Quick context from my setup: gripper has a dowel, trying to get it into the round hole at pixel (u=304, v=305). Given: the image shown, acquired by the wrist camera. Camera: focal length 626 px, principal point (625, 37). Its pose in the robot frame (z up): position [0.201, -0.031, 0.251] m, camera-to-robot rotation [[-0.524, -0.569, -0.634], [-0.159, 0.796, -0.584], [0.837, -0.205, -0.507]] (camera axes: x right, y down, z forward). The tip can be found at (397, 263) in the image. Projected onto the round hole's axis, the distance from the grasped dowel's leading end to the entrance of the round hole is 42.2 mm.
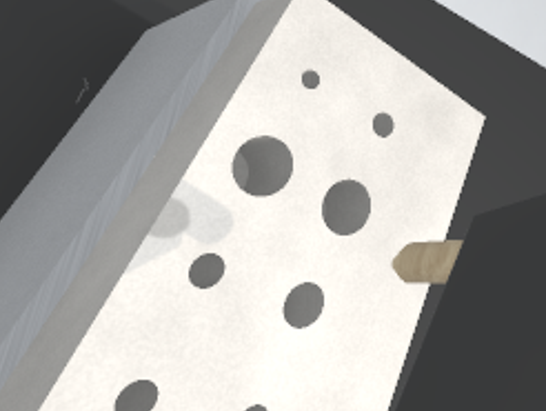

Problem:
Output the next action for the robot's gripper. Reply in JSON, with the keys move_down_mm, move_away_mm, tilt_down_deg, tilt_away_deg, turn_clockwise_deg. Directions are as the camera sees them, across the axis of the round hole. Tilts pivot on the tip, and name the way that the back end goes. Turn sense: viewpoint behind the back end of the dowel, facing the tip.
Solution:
{"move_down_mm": 8.6, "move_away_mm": 6.6, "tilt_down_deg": 0, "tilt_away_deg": 0, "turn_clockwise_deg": 0}
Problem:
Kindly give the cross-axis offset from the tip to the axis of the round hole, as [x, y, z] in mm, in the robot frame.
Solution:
[-8.9, 6.2, 0.0]
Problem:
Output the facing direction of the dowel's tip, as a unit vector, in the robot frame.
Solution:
[0.00, 0.00, -1.00]
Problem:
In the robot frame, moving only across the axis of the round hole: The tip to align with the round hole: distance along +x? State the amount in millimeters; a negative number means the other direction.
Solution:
-8.9
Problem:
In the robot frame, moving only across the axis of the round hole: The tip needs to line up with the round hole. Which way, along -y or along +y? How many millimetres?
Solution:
+y, 6.2 mm
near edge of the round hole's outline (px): (283, 305)
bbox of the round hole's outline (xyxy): [283, 282, 324, 328]
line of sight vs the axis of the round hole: 32 degrees
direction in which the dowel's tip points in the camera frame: [-0.84, 0.21, 0.51]
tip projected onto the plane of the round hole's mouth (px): (284, 267)
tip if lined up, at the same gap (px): (418, 307)
